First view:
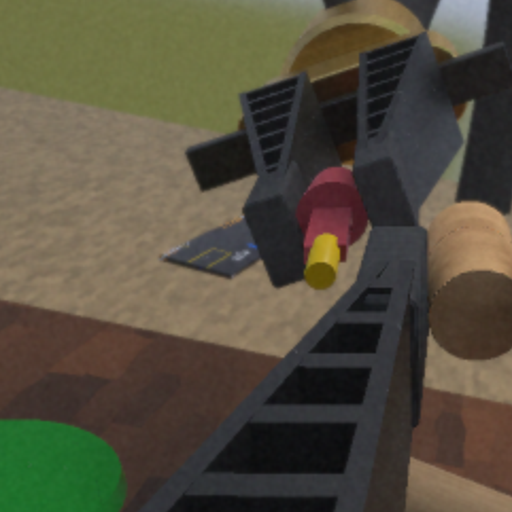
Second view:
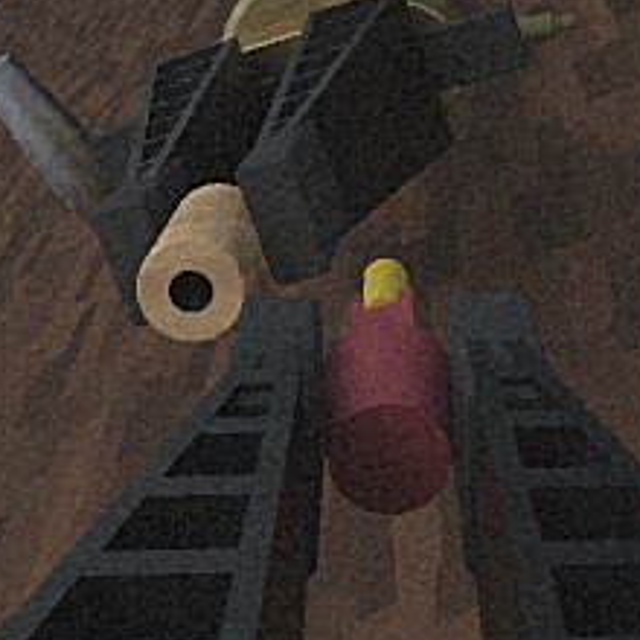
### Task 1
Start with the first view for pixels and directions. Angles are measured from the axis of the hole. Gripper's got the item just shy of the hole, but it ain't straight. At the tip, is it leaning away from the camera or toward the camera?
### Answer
Toward

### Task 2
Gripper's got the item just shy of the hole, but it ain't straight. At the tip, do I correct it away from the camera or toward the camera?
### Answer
Away

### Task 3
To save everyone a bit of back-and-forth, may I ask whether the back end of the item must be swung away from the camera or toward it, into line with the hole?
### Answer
Toward

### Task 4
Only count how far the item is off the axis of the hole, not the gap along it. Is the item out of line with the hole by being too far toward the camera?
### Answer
No

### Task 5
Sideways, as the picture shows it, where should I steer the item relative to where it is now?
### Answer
Further right
